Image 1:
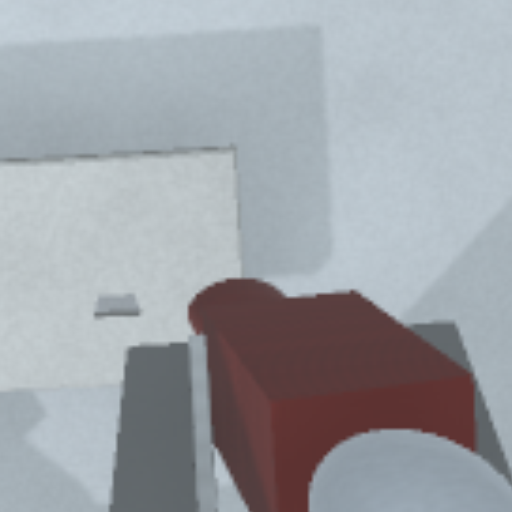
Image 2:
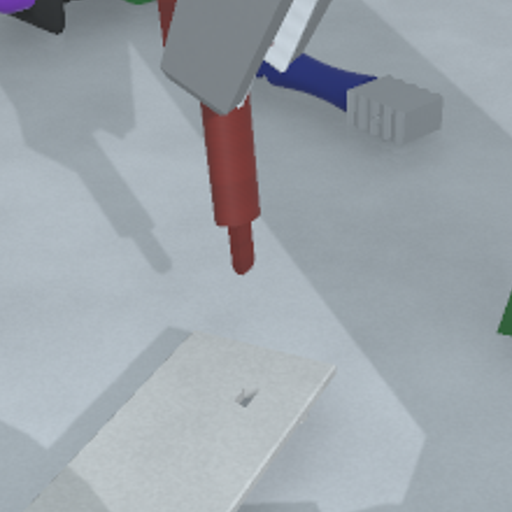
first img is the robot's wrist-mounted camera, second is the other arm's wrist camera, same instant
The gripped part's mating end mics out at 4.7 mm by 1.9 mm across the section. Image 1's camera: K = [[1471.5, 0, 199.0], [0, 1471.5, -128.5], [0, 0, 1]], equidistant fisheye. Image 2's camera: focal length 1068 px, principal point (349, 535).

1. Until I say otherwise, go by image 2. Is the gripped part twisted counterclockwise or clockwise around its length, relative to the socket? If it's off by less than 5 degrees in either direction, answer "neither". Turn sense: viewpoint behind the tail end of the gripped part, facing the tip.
neither

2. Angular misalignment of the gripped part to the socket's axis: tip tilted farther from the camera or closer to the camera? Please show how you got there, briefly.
If it were straight, the gripped part would be seen about 61° from end-on
It's seen about 70° from end-on
Its tail end leans 70 - 61 = 9° farther from the camera, so its tip points closer to the camera
So: closer

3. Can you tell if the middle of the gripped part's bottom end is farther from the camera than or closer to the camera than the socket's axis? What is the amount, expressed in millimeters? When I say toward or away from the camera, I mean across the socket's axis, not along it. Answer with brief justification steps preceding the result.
Image 2: tip at (243, 271), socket at (246, 396)
Image 1: tip at (224, 294), socket at (116, 305)
Let g be the gap along the axis, d the offset away from image 2's camera, and s the offset to the right in image 2
s ≈ 0.7 mm
In image 2 it looks 19.7 mm out along the axis: 0.81 g + 0.59 d = 19.7
In image 1 it looks -2.5 mm out along the axis: 0.32 g - 0.6 d + 0.74 s = -2.5
Solving: g = 14.9 mm, d = 13.0 mm
So: 13.0 mm farther

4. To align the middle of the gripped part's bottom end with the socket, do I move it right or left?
left
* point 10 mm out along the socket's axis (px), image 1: (112, 335)
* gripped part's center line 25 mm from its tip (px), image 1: (267, 346)
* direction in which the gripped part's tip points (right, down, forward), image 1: [-0.13, 0.11, 0.99]
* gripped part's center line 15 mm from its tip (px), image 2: (233, 175)
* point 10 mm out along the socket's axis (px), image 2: (243, 343)
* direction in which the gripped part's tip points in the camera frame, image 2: [0.05, 0.83, 0.56]
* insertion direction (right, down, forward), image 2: [-0.02, 0.73, 0.69]
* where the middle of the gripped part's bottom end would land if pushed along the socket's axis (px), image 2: (247, 351)
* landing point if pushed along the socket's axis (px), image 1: (220, 253)
